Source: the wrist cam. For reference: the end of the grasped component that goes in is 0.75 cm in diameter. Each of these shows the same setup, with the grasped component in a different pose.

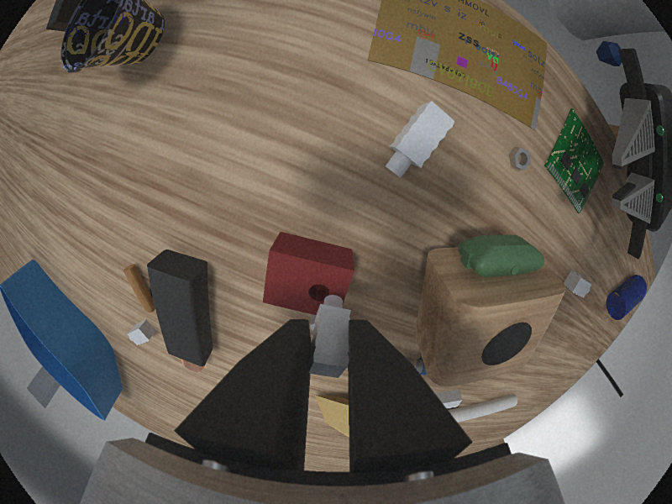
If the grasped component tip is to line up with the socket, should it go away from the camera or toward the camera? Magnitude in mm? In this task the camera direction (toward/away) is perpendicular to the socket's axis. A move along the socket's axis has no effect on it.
2.4 mm toward
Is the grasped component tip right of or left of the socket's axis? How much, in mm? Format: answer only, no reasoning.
6.1 mm right
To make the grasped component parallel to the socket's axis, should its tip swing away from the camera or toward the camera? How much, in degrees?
14 deg away
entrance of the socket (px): [319, 293]

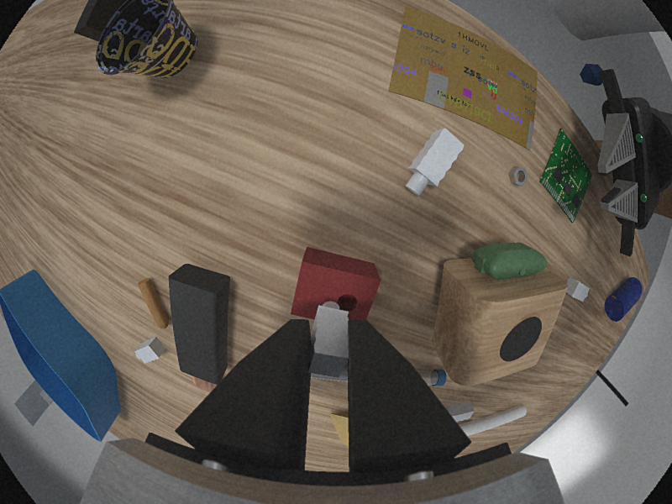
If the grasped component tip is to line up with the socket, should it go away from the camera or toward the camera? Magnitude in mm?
0.5 mm toward
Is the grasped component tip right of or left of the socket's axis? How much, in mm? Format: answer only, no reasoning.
7.2 mm left
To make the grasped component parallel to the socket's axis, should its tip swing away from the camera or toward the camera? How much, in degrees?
7 deg away
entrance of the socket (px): [347, 303]

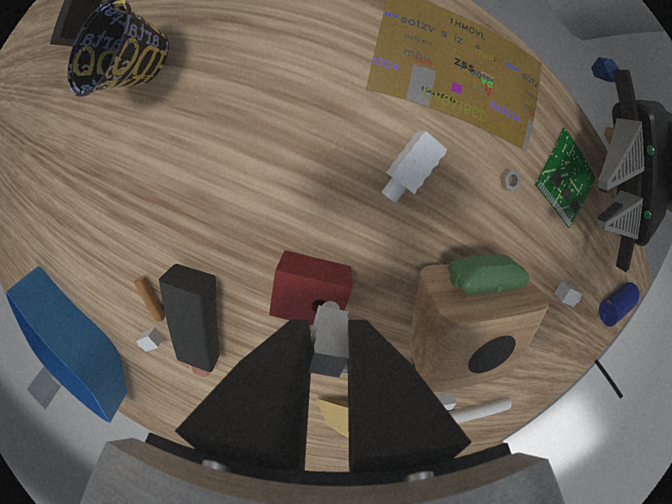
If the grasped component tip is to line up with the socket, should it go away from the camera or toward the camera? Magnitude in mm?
4.5 mm away
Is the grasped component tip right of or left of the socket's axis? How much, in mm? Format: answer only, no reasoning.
4.3 mm right
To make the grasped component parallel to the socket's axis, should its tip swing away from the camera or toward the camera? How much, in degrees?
0 deg
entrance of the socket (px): [320, 307]

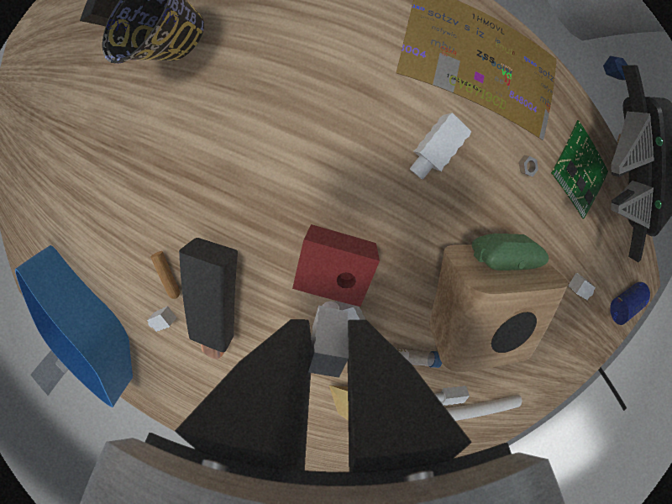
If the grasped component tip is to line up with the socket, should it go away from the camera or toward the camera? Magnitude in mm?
6.8 mm toward
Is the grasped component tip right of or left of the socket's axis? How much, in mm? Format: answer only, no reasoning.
5.6 mm left
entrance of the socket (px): [346, 280]

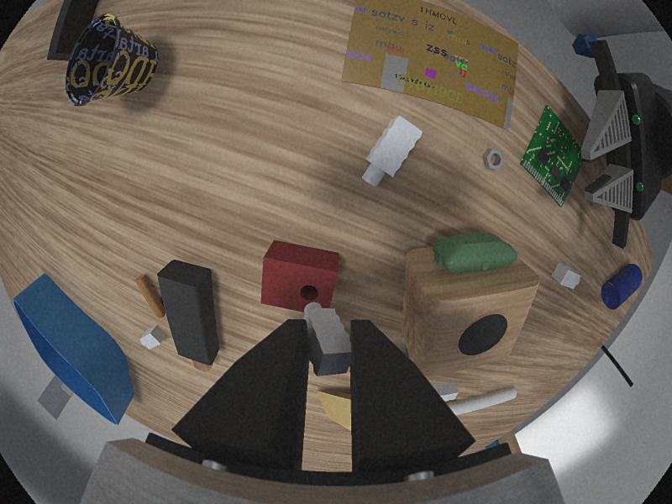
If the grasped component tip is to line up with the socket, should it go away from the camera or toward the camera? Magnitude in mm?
0.8 mm away
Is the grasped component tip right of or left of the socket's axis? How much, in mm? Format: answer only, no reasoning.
2.6 mm right
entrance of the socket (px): [309, 293]
